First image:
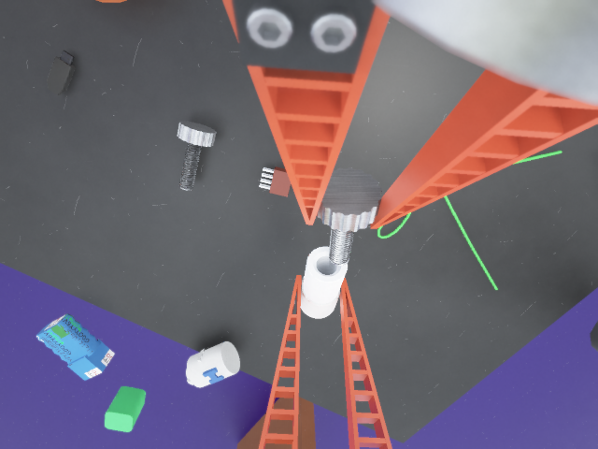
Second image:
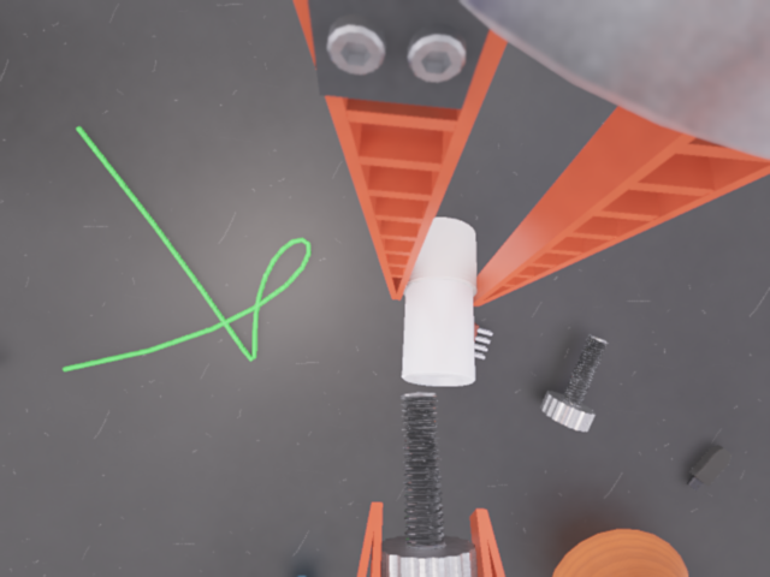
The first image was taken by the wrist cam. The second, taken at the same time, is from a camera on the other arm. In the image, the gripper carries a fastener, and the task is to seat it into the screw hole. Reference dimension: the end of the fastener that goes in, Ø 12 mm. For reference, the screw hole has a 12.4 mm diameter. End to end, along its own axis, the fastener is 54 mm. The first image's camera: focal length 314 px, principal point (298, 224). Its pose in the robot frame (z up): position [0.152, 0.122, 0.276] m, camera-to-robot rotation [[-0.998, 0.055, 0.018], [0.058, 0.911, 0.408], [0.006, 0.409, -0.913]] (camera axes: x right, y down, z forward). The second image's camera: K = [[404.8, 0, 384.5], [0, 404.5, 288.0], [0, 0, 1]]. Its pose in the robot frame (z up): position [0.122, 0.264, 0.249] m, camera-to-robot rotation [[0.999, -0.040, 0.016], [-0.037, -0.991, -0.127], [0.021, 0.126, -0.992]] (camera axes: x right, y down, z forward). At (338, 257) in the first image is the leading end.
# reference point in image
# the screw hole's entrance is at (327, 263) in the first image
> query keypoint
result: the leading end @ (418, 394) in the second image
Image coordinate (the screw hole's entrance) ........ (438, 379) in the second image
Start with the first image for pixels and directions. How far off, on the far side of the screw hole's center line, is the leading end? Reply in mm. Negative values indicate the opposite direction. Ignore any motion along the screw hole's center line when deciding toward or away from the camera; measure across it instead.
3
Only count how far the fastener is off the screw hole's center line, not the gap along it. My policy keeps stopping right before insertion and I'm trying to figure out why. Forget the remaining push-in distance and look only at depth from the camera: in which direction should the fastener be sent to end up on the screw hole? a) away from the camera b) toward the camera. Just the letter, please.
b
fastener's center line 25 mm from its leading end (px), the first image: (342, 230)
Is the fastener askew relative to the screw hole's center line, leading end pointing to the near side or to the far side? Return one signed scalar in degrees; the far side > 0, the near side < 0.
-0.9
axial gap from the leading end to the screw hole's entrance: 5 mm
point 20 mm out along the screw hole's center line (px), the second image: (437, 445)
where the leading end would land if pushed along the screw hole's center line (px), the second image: (418, 379)
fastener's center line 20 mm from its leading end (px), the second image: (421, 460)
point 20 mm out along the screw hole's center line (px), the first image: (332, 245)
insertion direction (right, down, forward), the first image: [-0.06, 0.58, 0.81]
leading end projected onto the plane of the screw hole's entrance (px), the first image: (337, 261)
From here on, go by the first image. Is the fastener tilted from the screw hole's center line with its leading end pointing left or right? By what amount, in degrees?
right, 5.2°
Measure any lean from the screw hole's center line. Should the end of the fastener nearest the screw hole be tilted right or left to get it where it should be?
left
